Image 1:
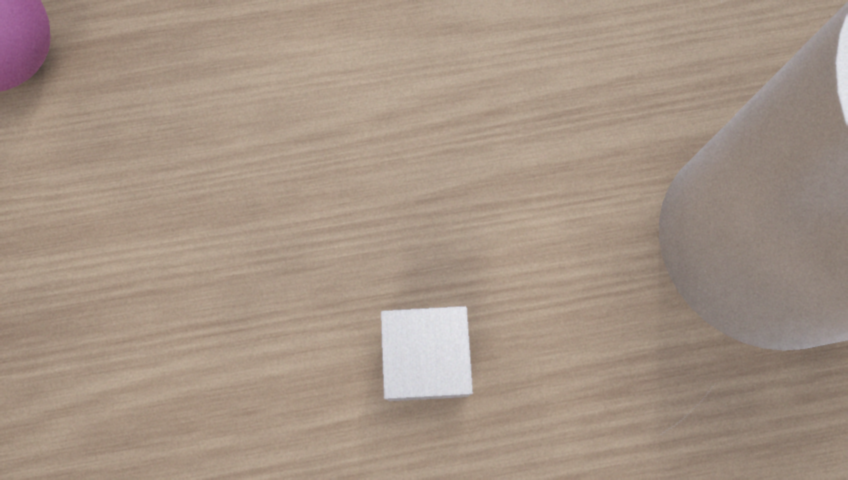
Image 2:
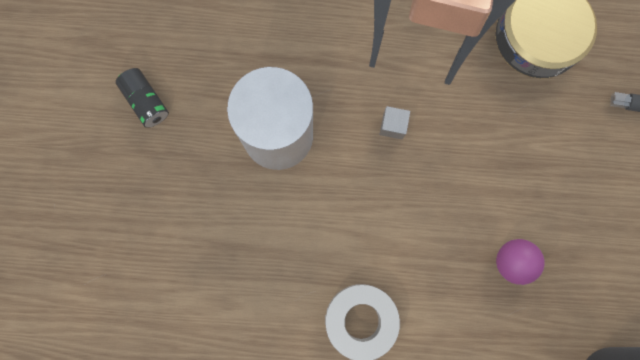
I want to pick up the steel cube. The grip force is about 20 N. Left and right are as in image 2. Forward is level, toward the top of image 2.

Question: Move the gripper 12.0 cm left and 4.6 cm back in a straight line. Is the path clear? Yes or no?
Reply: No
